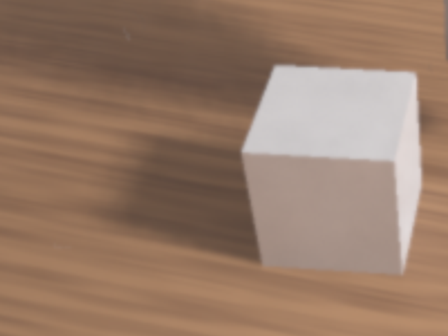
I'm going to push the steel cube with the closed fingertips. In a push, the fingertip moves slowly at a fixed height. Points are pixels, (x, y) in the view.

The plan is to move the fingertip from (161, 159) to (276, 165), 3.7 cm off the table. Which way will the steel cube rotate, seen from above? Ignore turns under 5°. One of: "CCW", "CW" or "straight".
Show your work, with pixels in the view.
In the view, it goes mostly right.
The center of mass is at (338, 169). Projected to the push's height, it's at (334, 134).
The push's line passes below the center of mass.
Pushing right, below the center of mass, turns it counterclockwise.
Answer: CCW
